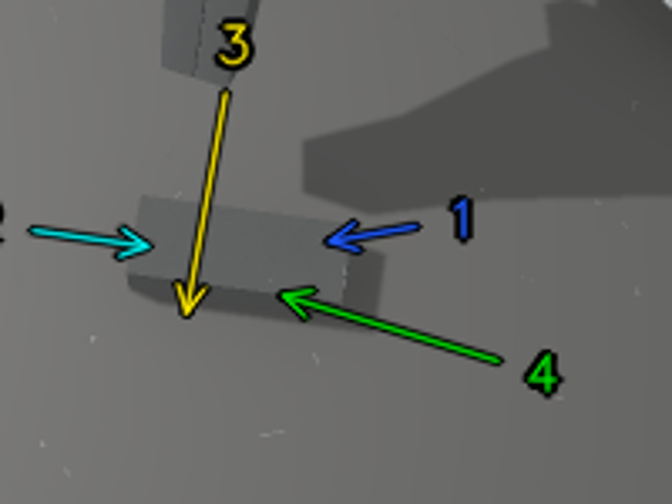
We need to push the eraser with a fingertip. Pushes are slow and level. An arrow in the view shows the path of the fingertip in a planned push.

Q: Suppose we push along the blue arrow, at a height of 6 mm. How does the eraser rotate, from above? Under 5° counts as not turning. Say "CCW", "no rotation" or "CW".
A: no rotation
